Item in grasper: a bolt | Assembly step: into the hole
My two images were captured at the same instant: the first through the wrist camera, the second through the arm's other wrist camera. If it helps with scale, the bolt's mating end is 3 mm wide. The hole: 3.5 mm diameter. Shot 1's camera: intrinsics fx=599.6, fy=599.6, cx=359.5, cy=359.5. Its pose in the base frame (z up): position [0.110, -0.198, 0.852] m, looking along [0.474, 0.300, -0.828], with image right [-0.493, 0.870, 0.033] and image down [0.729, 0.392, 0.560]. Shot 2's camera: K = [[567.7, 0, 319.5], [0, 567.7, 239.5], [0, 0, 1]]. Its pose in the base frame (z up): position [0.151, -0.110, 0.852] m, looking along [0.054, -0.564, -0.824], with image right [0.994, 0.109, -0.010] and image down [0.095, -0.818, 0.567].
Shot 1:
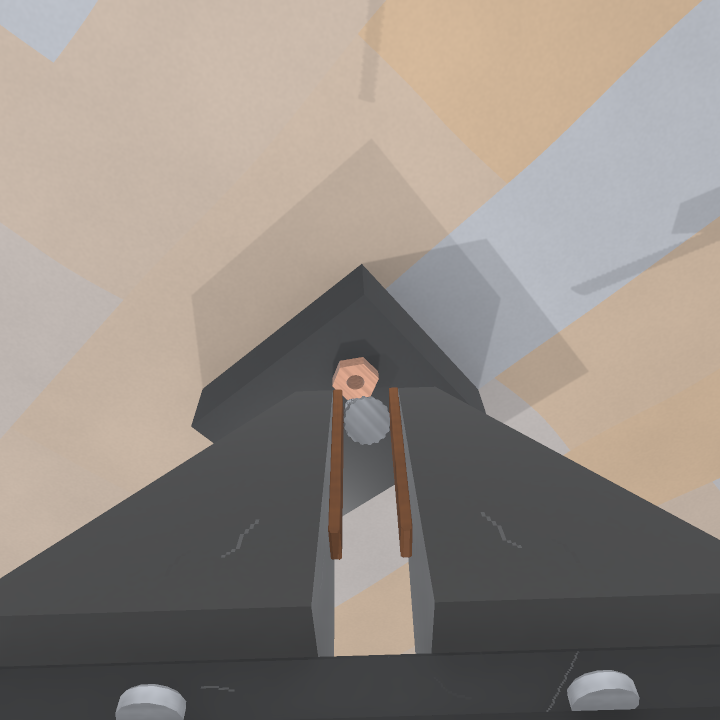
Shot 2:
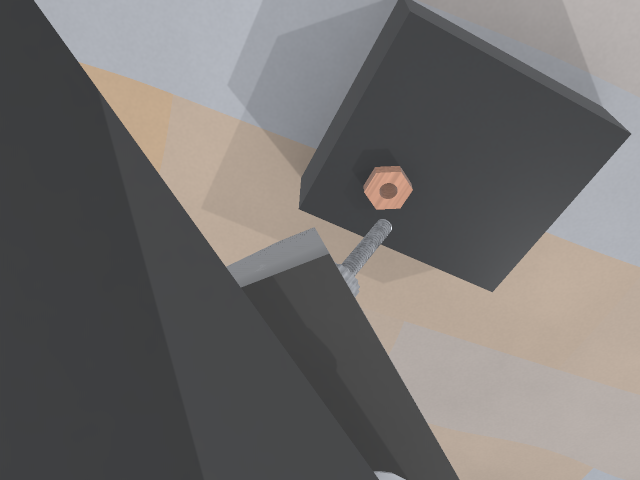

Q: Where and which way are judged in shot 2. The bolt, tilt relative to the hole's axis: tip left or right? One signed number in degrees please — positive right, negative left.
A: 32

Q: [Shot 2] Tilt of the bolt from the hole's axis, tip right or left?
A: right

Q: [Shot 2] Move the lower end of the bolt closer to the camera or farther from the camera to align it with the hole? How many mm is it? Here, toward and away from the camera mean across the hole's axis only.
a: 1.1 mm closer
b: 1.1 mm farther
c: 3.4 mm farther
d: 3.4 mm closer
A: a

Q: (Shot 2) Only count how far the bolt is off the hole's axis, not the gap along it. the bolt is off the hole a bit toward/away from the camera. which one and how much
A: away, 1.1 mm
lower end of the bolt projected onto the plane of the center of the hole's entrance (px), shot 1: x=351, y=374
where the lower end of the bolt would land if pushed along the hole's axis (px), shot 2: x=380, y=197
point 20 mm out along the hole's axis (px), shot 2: x=399, y=253
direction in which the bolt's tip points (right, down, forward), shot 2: [0.53, -0.57, 0.64]
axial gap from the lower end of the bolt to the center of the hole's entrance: 9.8 mm
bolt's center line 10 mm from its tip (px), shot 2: x=357, y=258
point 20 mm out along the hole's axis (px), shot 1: x=358, y=453
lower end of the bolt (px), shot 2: x=384, y=225
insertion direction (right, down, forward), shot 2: [0.01, -0.57, 0.82]
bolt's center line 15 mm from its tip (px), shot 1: x=364, y=418
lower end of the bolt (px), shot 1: x=352, y=406

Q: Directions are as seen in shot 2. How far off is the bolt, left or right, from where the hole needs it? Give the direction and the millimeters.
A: 1.7 mm left
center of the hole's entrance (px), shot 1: x=355, y=382
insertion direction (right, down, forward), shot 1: [-0.03, -0.56, 0.83]
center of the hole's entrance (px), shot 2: x=388, y=191

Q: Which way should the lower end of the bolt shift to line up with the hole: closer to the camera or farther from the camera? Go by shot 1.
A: farther

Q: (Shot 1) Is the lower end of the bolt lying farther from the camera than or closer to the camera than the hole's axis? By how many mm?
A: closer, 1.9 mm

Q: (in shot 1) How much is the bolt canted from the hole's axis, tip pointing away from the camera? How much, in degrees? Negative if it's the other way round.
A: 31

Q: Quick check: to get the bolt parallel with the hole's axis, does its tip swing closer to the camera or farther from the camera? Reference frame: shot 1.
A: closer
